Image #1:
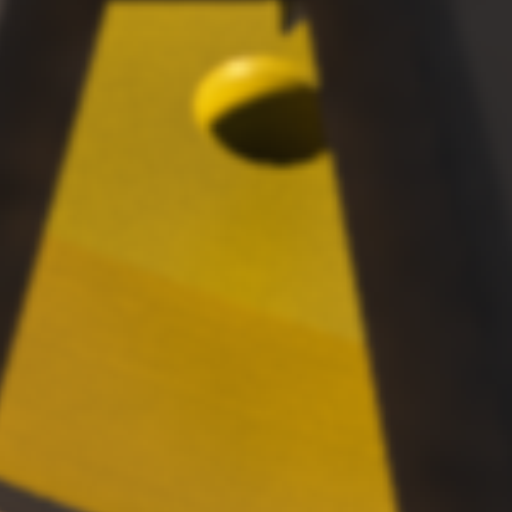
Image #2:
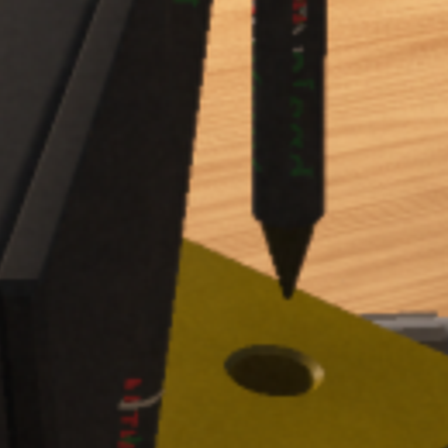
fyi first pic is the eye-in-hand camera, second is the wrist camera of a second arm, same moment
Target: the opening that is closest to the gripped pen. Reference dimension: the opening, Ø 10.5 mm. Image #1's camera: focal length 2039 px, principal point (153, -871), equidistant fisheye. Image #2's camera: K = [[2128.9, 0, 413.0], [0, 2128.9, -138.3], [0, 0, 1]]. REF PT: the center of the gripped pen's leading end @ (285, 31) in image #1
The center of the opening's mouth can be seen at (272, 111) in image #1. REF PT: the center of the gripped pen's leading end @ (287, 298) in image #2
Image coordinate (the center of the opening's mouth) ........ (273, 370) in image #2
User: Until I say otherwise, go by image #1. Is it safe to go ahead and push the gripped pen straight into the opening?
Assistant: Not yet. Swing the gripped pen's rear end 7° left, pivoting on its leading end. Move the gripped pen 0.6 mm away from the camera. Then guide it straight in.
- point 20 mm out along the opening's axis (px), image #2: (295, 223)
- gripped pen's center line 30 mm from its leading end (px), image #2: (289, 68)
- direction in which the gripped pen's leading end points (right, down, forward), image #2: [-0.02, 0.96, 0.26]
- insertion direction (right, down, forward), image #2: [-0.15, 0.95, 0.28]
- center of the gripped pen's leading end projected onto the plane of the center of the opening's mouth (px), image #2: (277, 368)
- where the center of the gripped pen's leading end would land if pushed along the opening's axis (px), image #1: (268, 115)
